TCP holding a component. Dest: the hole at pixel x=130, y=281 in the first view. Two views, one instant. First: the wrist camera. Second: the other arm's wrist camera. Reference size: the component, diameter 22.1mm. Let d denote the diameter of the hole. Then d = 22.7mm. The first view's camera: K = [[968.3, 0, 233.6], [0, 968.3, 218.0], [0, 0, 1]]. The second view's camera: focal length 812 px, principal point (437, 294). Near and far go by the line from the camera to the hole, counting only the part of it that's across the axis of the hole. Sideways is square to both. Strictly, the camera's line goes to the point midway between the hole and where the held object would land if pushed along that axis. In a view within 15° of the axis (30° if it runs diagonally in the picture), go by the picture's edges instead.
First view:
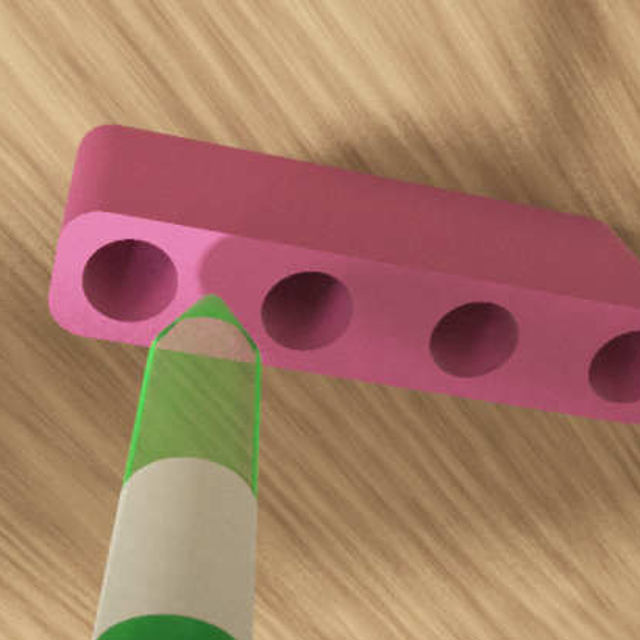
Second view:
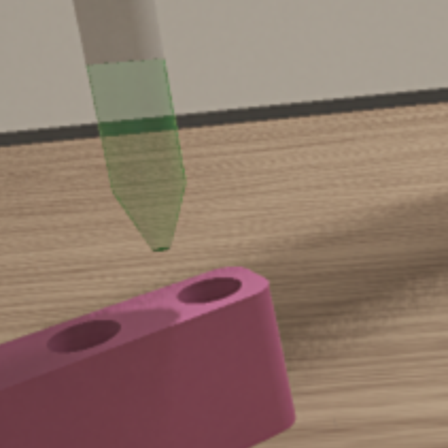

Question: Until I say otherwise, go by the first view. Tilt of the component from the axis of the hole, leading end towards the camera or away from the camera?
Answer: Towards

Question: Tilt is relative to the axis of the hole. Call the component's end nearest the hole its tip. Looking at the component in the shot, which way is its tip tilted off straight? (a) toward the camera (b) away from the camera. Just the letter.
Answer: a

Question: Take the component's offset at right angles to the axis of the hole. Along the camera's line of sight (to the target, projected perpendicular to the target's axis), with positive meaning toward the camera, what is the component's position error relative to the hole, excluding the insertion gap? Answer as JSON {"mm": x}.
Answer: {"mm": 7}

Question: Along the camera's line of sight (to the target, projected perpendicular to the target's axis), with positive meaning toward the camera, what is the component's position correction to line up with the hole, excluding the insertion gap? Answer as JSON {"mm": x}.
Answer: {"mm": -7}

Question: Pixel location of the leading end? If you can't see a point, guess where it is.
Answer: (211, 304)

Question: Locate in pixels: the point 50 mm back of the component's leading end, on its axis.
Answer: (191, 476)

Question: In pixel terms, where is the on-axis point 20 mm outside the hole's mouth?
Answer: (127, 327)

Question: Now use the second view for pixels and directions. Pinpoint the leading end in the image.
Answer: (161, 249)

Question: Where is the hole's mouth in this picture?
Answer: (209, 290)

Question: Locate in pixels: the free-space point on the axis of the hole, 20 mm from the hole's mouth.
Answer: (196, 236)

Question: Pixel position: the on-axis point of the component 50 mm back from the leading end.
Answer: (130, 86)

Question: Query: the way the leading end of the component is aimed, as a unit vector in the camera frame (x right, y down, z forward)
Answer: [0.08, 0.95, 0.30]

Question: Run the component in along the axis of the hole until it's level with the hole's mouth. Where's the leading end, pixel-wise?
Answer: (178, 315)

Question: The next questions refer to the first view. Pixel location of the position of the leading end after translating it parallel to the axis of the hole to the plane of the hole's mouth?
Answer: (206, 252)

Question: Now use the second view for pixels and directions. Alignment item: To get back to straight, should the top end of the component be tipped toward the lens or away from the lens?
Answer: The top end should be tipped 6.2° toward the lens.

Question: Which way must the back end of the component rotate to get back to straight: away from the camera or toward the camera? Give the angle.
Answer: Toward the camera, 6.2°

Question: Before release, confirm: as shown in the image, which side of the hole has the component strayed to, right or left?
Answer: Left
